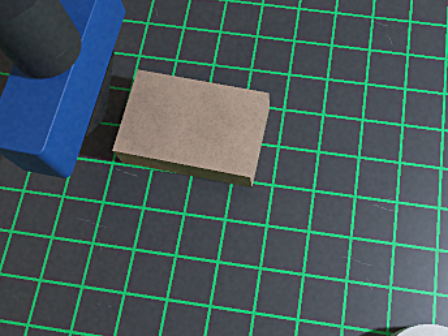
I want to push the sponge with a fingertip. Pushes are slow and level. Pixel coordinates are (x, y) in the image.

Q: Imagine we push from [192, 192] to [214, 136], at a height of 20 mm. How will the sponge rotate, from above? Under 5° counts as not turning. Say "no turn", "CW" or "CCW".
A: CCW
